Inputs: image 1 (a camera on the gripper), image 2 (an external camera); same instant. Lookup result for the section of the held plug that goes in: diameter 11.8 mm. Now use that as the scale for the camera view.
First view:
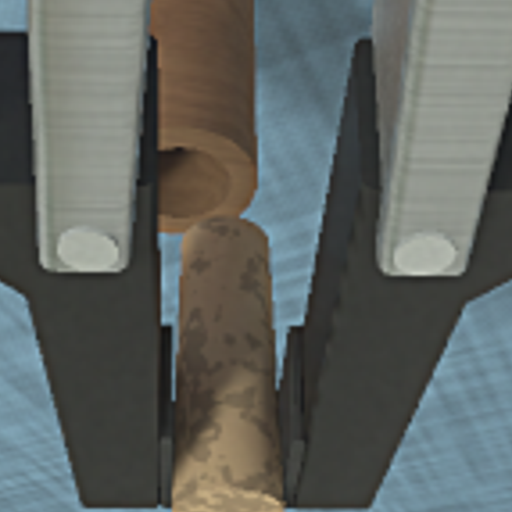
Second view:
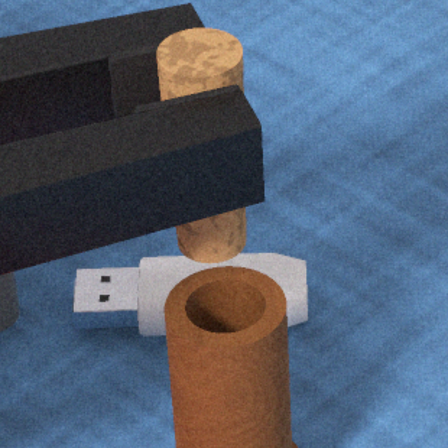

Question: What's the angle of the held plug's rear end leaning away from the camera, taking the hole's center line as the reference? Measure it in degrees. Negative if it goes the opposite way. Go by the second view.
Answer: 0
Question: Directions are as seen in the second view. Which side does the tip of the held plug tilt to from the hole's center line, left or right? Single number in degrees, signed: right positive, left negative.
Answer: 0
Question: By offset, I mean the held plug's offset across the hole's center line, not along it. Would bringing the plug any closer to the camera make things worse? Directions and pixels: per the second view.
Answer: No
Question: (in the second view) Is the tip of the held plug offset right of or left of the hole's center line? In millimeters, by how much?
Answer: 1.5 mm left
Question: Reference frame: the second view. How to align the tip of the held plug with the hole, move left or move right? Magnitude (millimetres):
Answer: 1.5 mm right
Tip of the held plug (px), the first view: (225, 245)
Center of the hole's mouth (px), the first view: (180, 184)
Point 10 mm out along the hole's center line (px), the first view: (179, 252)
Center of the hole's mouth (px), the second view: (225, 306)
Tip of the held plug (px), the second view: (212, 241)
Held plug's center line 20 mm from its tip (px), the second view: (205, 138)
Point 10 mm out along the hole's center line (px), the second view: (222, 257)
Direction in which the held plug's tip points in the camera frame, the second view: [-0.02, 0.78, 0.63]
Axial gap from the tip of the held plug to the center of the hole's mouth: 8.9 mm
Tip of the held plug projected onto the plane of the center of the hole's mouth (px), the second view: (214, 284)
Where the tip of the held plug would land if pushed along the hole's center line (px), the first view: (224, 184)
